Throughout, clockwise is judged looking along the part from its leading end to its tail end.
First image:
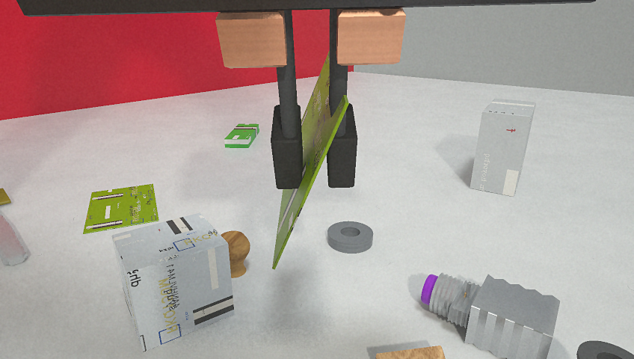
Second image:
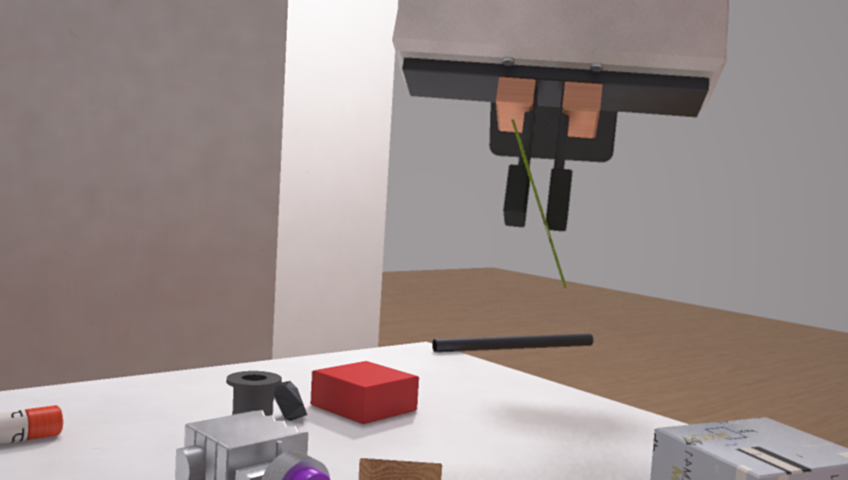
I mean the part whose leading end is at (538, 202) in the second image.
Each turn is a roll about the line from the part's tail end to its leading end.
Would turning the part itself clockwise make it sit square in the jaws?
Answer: Yes
